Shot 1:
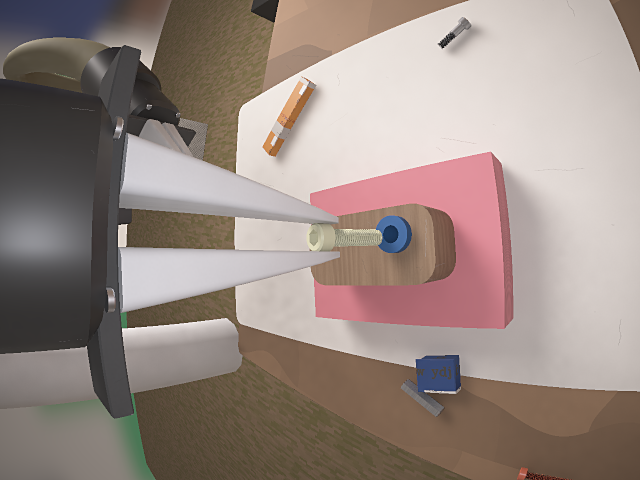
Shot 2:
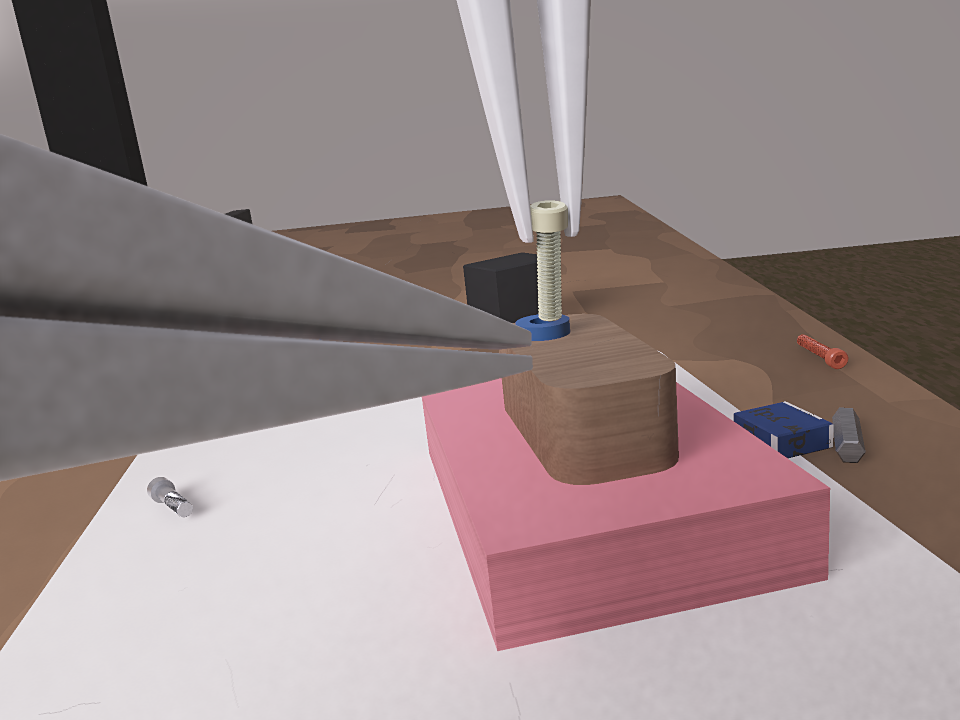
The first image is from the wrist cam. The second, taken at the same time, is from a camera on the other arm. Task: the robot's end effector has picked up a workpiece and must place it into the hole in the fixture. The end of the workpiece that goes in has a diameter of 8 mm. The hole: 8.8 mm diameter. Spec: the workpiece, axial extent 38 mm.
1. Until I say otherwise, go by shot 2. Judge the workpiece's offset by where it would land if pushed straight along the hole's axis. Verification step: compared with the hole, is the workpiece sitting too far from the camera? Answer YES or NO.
NO
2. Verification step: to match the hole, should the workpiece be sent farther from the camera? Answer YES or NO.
YES
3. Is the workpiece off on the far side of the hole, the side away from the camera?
No
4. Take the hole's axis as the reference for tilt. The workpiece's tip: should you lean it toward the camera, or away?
toward
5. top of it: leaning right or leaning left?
right
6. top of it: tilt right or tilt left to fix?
left
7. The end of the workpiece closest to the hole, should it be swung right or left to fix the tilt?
It should be swung right.
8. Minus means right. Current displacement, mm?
-2.7 mm
